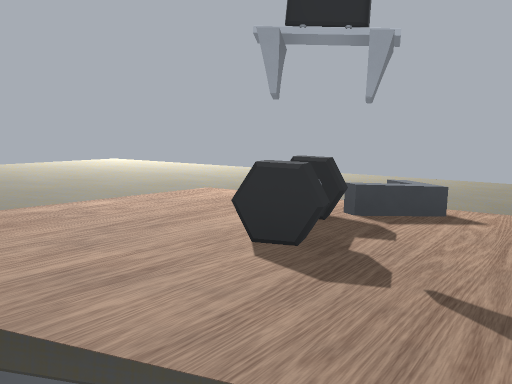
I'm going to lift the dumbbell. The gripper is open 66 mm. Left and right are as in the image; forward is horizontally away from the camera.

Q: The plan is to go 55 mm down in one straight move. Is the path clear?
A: Yes.
